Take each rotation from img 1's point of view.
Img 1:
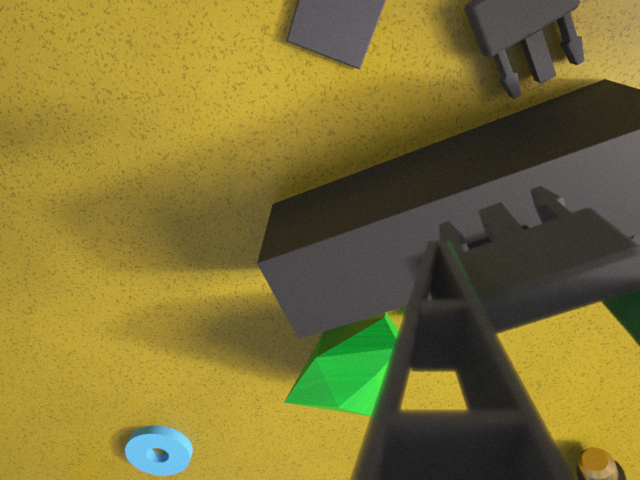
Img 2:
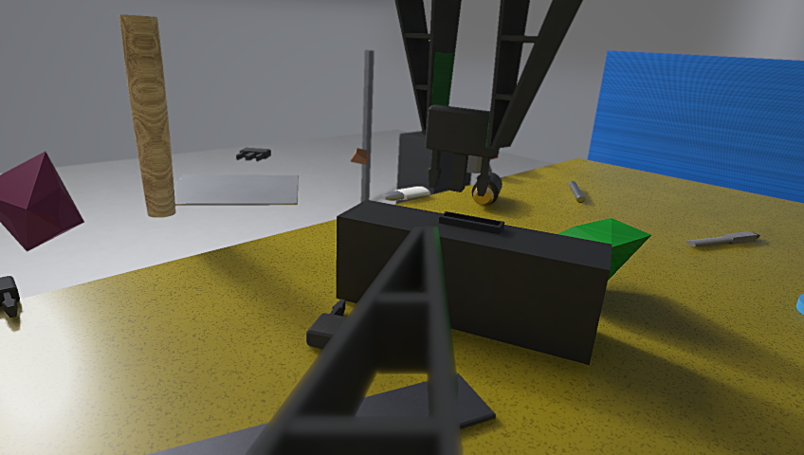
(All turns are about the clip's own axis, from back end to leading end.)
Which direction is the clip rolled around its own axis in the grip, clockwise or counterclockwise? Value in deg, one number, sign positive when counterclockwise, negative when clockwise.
25

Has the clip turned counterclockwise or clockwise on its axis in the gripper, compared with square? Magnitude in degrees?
25° counterclockwise
